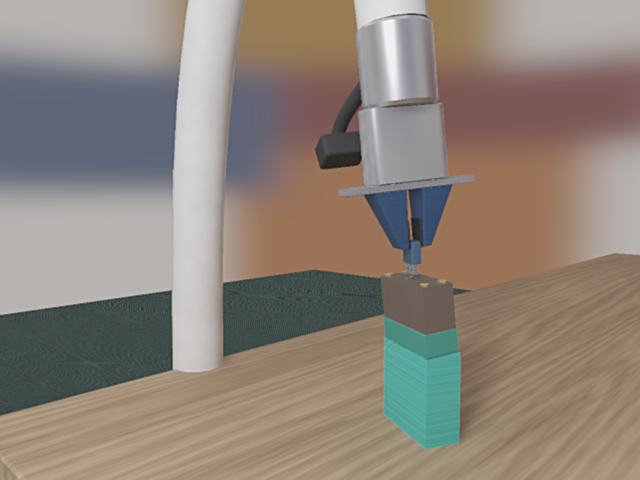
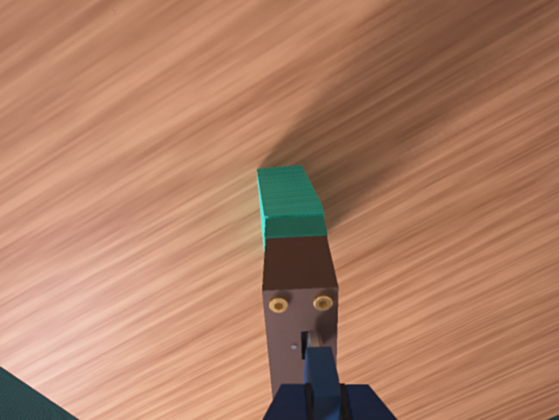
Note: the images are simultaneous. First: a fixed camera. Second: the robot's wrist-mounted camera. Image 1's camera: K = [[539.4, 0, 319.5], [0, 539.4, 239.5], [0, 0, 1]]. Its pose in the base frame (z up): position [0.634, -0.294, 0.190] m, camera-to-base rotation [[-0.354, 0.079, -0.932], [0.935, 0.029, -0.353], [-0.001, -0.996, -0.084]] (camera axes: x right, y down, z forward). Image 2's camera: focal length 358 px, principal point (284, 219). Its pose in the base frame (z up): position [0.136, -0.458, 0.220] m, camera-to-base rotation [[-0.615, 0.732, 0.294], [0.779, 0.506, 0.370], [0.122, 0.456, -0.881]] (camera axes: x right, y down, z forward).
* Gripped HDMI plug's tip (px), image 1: (412, 273)
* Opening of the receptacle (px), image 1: (412, 277)
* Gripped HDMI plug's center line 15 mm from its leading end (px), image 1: (412, 255)
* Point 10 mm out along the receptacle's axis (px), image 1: (411, 265)
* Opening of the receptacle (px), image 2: (308, 345)
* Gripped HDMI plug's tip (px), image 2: (313, 343)
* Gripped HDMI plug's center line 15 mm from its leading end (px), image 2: (319, 378)
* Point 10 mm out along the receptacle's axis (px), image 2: (310, 367)
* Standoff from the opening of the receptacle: 0.002 m
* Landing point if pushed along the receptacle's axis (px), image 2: (313, 339)
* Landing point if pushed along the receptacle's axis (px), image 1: (412, 276)
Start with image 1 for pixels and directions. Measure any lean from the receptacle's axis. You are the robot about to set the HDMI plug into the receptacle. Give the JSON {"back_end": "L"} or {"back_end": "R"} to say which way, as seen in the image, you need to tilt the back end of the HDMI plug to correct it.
{"back_end": "L"}
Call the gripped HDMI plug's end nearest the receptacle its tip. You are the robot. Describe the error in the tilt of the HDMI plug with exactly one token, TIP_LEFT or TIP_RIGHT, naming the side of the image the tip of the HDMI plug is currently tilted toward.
TIP_LEFT
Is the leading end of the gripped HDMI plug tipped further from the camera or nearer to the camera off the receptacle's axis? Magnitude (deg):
1 degree nearer
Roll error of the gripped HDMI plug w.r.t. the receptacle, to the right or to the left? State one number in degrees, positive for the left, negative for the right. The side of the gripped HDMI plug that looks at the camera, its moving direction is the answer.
4
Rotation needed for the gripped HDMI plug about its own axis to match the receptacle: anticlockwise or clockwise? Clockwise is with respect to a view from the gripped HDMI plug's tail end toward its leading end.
Anticlockwise
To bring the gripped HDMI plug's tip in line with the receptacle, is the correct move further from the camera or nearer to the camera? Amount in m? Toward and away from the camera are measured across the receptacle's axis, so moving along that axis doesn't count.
0.004 m nearer
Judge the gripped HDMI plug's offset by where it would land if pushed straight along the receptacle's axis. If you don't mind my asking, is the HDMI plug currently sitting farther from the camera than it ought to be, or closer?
farther
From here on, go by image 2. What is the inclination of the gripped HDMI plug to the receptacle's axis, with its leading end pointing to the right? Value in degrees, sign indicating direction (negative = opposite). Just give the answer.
-3
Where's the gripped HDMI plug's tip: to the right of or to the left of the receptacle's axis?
Right
